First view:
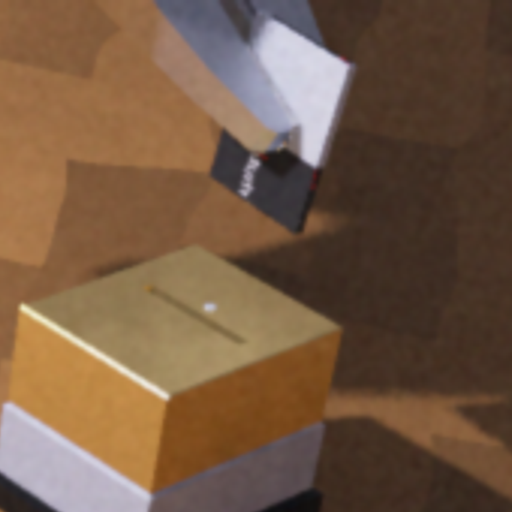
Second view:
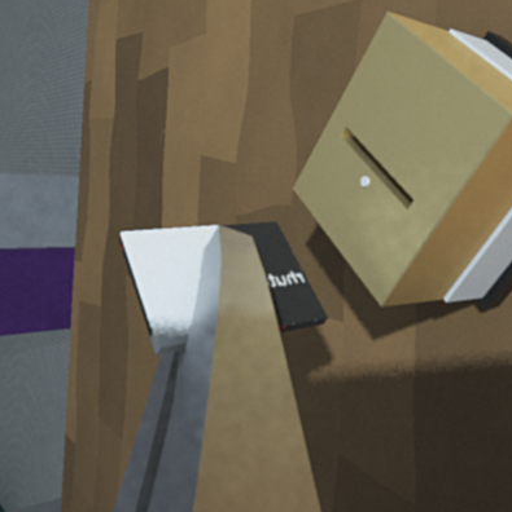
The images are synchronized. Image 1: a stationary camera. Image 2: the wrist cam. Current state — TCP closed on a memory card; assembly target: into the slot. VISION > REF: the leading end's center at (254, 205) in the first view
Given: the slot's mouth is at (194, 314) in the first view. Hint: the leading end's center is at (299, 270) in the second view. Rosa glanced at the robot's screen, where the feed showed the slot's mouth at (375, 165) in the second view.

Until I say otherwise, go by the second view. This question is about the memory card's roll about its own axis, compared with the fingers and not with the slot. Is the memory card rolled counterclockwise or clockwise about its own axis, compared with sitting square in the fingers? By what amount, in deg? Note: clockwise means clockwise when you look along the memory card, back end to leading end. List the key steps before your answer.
Across its leading end, its midline runs from (275, 224) to (326, 321)
Square in the fingers, that would run from (275, 225) to (326, 320)
So it's rolled about 0°
Final answer: 0°

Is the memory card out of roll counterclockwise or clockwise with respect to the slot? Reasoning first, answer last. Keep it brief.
Across its leading end, its midline runs from (275, 224) to (326, 321)
Matched to the slot, that would run from (273, 228) to (328, 317)
So it's rolled about 5° clockwise
Final answer: clockwise

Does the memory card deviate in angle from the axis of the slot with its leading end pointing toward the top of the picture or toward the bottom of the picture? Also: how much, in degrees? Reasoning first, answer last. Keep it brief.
Leading end at (299, 270)
30 mm back along its center line: (148, 288)
If it were straight, that would be at (156, 278)
The difference has a component of 11.6 px toward the bottom of the picture
At about 6.11 px/mm, that's 11.6 / 6.11 = 1.9 mm
Its back end leans asin(1.9 / 30) = 4° that way, so its leading end points toward the top of the picture
Final answer: up, 4°

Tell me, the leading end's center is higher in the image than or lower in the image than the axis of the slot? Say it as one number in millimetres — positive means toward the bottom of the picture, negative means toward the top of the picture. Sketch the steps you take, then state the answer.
Leading end at (299, 270), slot at (375, 165)
Gap along the axis ≈ 12.8 mm
Pushed straight in, it lands at (347, 267)
Its miss has a component of 101.8 px toward the bottom of the picture
Scale that way ≈ 4.92 px/mm
Offset = 101.8 / 4.92 = 20.7 mm
Final answer: 20.7

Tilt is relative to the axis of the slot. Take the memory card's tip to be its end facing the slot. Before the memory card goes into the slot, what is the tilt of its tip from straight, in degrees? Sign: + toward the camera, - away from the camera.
+6°

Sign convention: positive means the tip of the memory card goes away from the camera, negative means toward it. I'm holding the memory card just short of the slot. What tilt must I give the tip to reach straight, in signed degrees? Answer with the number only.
6

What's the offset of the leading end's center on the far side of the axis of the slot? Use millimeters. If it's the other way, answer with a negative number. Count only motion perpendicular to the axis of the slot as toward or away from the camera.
7.6

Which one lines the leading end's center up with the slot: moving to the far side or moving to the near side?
near side
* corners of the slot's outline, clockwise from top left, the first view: (142, 287), (151, 284), (248, 341), (239, 345)
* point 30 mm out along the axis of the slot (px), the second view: (251, 154)
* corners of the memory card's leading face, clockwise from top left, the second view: (277, 221), (328, 317), (324, 324), (273, 228)
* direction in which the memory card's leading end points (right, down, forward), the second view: [0.83, -0.03, 0.56]
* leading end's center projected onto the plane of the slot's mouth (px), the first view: (242, 268)
